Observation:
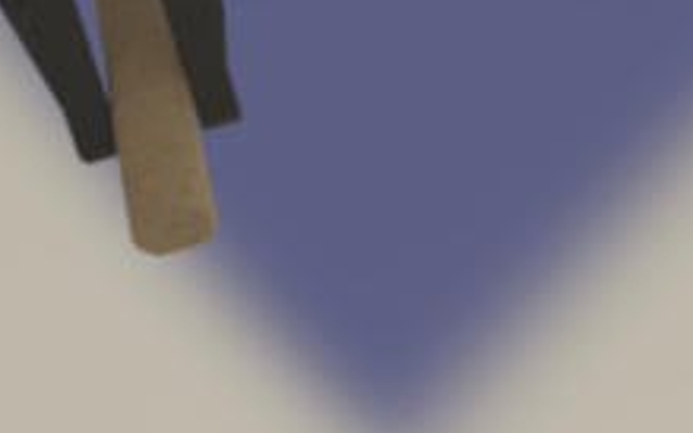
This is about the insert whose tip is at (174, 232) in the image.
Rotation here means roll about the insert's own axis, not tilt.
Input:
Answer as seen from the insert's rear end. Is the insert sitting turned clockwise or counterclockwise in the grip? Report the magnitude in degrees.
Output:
Clockwise, 4.1°
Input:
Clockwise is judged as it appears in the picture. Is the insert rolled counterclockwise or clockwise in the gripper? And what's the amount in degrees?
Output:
Counterclockwise, 4.1°
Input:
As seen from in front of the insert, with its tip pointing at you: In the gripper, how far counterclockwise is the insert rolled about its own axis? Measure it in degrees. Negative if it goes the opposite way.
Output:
4.1
